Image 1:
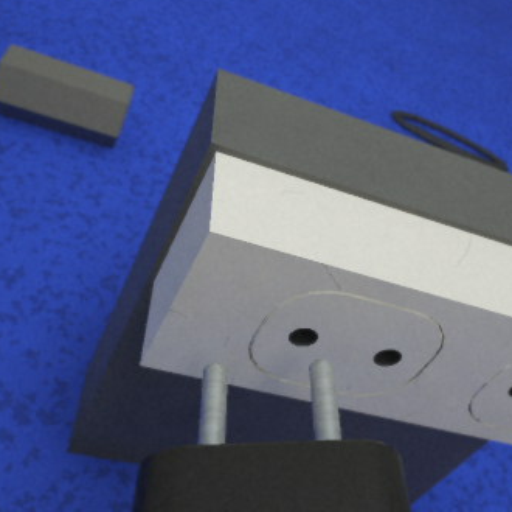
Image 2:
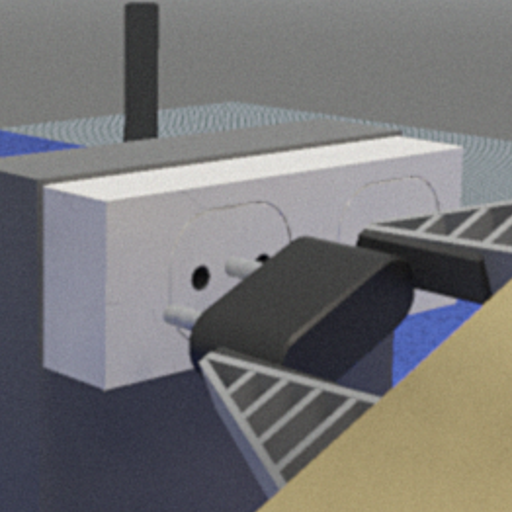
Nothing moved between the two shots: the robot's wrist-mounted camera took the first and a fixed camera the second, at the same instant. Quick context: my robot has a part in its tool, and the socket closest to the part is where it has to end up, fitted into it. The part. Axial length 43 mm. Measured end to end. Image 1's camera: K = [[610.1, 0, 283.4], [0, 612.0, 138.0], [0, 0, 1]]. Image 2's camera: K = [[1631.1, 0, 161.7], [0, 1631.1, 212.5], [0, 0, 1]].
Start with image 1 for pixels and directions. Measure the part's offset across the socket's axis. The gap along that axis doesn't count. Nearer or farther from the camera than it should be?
nearer

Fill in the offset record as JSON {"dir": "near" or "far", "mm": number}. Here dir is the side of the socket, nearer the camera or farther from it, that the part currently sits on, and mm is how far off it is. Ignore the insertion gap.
{"dir": "near", "mm": 8.4}

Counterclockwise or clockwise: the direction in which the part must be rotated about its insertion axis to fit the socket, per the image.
clockwise

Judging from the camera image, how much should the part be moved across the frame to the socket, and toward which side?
15.0 mm toward the right

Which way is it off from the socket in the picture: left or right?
Left
